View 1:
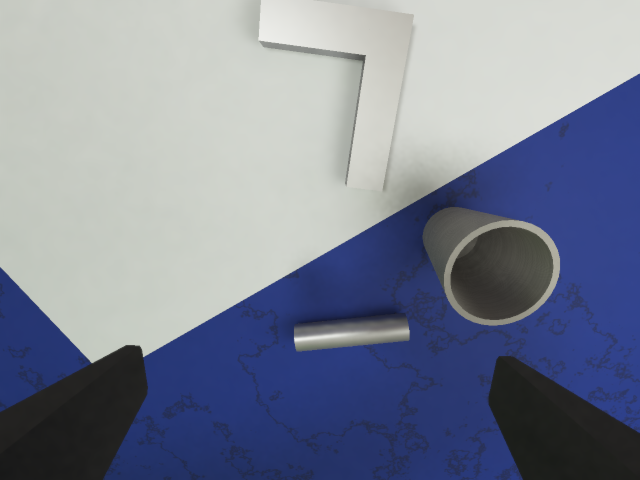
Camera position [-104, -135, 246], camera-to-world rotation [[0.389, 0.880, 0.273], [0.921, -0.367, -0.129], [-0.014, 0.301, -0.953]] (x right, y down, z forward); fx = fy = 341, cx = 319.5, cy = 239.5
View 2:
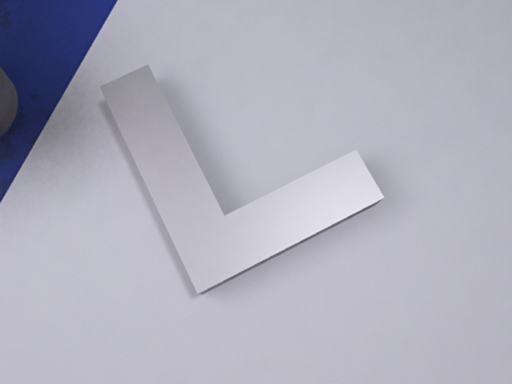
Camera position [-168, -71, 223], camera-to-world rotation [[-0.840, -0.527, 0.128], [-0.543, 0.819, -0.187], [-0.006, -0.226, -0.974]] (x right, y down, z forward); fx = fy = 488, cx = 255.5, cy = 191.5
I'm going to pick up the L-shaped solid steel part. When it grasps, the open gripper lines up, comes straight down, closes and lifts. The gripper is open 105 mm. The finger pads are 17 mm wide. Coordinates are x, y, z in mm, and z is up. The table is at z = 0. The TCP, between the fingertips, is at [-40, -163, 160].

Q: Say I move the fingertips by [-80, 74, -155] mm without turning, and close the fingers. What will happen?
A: It's held firmly, and lifts cleanly.

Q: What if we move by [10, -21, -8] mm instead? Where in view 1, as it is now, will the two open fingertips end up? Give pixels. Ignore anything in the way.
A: [118, 396] and [426, 406]

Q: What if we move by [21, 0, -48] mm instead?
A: [223, 334] and [454, 341]
